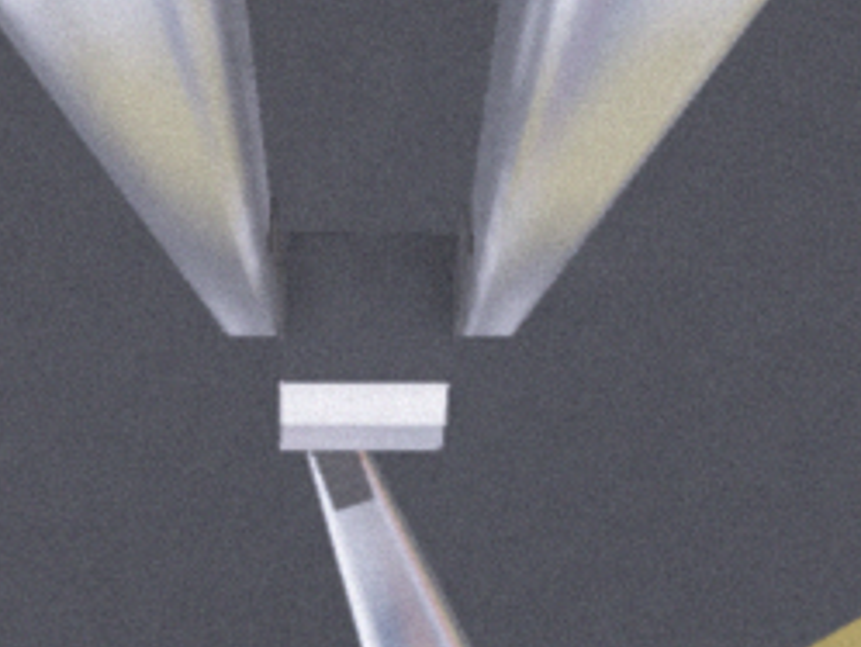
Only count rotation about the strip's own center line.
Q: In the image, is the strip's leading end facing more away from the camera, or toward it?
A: Away
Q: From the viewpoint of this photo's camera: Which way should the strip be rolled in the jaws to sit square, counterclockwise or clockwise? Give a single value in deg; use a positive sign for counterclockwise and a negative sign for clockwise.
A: -6
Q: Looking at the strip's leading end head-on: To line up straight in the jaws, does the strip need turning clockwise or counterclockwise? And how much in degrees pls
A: 6 degrees counterclockwise
